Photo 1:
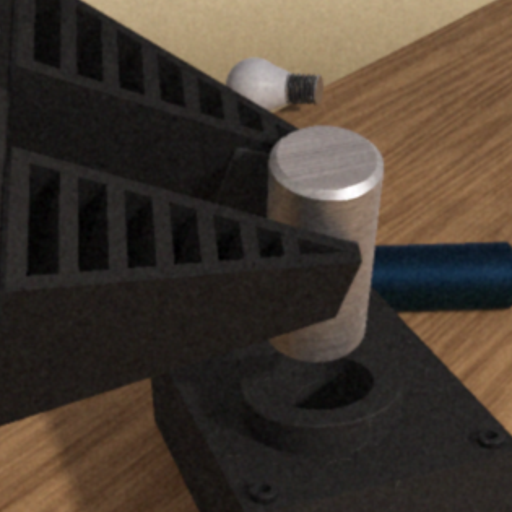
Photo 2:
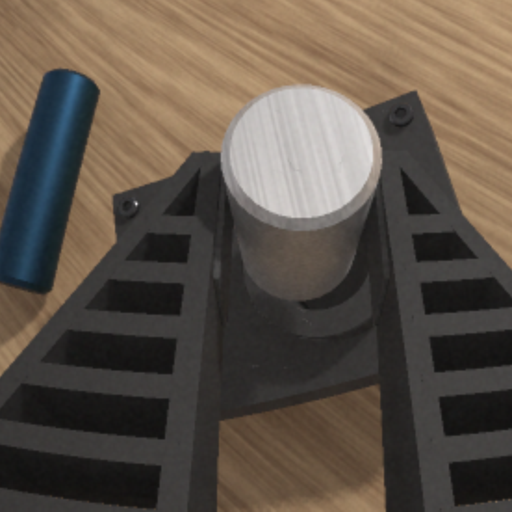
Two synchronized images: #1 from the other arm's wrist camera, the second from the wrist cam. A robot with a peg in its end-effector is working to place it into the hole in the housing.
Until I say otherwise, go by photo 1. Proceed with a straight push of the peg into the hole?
No. Swing the peg's rear end 4.6° left and 19.0° farther from the camera, pivoting on its tip. Move the peg 1.2 mm right. Then slide it straight in.
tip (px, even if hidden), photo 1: [313, 327]
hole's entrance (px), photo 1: [320, 382]
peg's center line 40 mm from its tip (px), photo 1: [324, 194]
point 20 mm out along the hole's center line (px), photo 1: [318, 304]
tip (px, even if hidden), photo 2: [297, 248]
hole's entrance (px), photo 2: [318, 256]
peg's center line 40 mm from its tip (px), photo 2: [300, 176]
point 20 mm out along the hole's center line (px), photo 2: [288, 235]
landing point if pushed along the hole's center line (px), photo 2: [317, 261]
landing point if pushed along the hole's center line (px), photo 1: [315, 382]
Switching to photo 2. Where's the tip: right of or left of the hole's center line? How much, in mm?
left, 0.2 mm
